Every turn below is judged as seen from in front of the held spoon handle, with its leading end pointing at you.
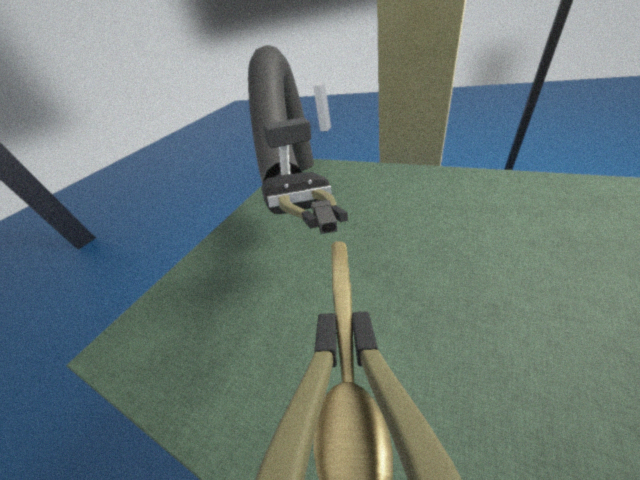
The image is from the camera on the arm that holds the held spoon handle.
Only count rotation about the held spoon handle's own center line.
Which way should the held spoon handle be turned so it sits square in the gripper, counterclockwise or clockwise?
Clockwise

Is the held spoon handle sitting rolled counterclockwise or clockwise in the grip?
Counterclockwise
